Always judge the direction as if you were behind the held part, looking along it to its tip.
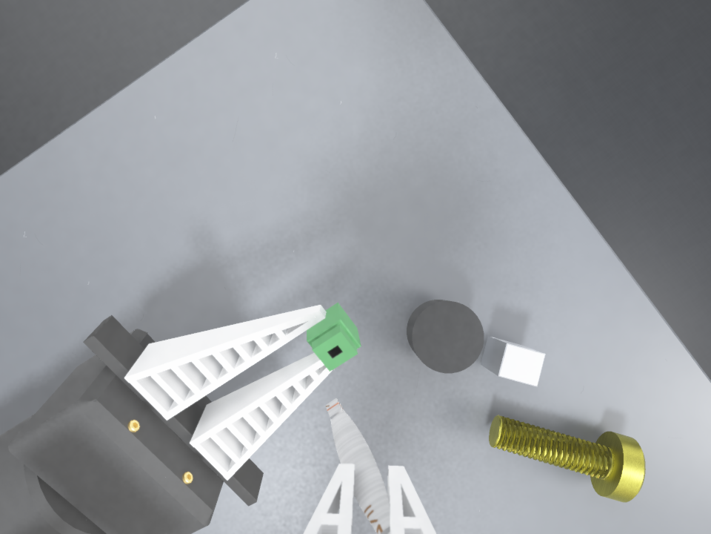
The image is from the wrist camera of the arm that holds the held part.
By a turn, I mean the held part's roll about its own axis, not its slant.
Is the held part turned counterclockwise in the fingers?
yes
